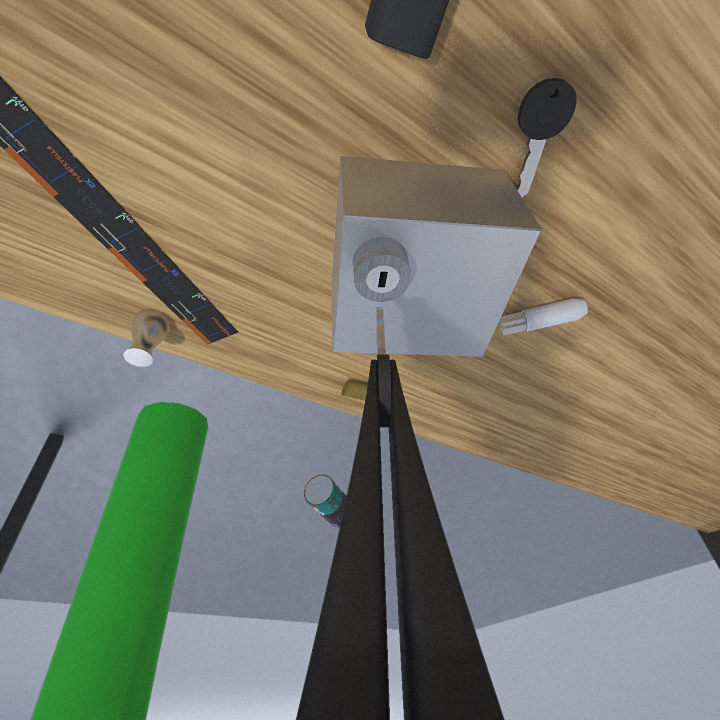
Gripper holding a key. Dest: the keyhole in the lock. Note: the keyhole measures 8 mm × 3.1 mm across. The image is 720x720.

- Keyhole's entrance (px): (382, 279)
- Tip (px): (379, 309)
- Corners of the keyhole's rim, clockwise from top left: (380, 271), (387, 271), (385, 287), (377, 287)
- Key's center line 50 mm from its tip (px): (383, 413)
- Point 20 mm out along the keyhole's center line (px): (387, 312)
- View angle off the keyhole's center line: 38 degrees
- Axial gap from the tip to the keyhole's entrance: 11.5 mm
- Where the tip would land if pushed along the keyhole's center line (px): (377, 291)
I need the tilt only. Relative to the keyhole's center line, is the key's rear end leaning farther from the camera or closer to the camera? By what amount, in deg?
Farther, 1 degree
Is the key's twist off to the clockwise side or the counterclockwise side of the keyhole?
counterclockwise
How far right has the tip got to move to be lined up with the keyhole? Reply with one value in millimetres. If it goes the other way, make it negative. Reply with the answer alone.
3.0
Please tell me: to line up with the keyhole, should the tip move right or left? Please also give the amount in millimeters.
Right, 3.0 mm
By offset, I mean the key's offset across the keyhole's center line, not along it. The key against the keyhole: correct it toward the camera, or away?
toward the camera
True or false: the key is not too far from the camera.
False
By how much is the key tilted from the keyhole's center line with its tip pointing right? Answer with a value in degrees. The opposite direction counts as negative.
3
